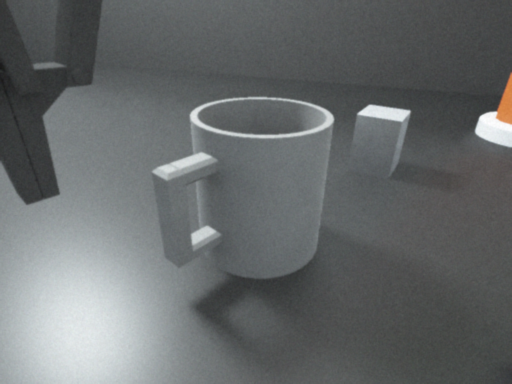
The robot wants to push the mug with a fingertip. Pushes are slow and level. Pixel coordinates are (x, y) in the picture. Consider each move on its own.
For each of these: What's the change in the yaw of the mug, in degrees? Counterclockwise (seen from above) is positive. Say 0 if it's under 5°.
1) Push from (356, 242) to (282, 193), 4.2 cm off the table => 10
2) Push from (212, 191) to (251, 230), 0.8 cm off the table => 0
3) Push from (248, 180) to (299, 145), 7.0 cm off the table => 34
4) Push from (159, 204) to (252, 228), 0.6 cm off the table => -27
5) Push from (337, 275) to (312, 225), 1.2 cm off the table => 24
